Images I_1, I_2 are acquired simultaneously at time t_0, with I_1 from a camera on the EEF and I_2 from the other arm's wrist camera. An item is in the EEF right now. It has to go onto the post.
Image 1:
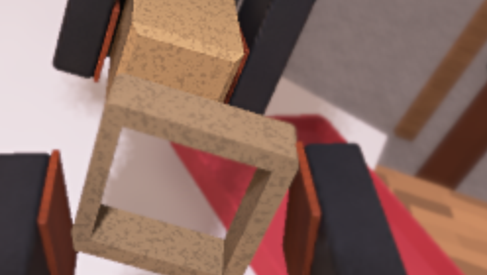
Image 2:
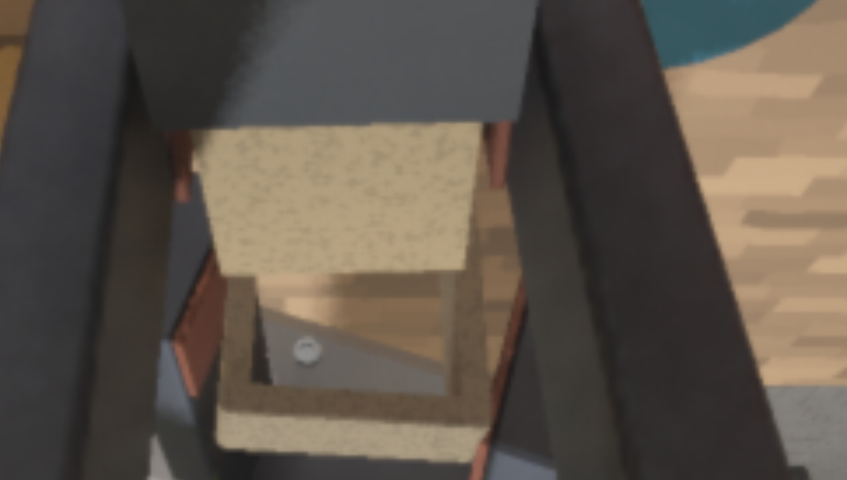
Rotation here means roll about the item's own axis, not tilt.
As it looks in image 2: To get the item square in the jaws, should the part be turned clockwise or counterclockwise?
clockwise
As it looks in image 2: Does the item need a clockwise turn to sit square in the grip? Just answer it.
yes
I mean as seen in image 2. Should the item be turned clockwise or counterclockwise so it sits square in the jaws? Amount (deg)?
18 degrees clockwise
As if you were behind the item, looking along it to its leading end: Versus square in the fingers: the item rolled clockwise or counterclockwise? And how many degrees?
18 degrees clockwise
